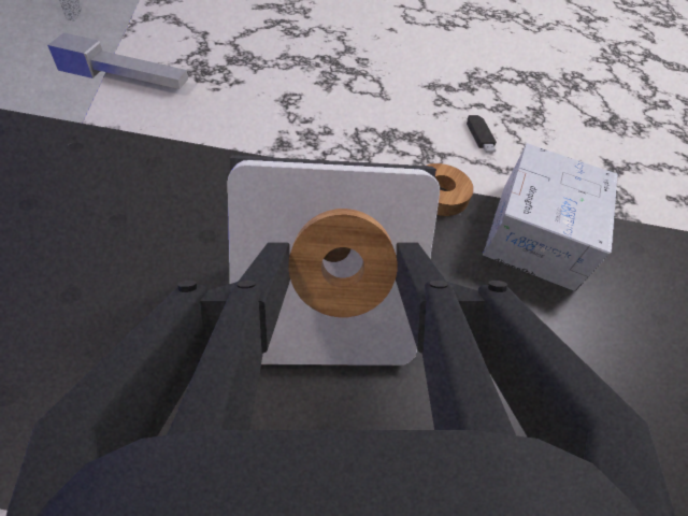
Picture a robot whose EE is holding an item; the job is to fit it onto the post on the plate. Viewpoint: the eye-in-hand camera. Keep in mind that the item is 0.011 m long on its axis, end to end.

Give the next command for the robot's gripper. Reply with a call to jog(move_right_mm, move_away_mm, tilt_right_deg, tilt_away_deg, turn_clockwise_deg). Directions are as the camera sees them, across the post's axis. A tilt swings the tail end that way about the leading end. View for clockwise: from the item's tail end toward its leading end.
jog(-2.2, -4.2, 4, 4, 0)
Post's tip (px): [334, 246]
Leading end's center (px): [342, 258]
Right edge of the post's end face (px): [351, 242]
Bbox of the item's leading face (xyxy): [292, 208, 393, 305]
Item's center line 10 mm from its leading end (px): [342, 267]
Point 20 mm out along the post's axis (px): [338, 265]
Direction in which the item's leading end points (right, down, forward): [0.00, -0.30, 0.95]
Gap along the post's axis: 4.3 mm
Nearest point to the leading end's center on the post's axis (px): [335, 250]
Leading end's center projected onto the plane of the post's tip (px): [342, 254]
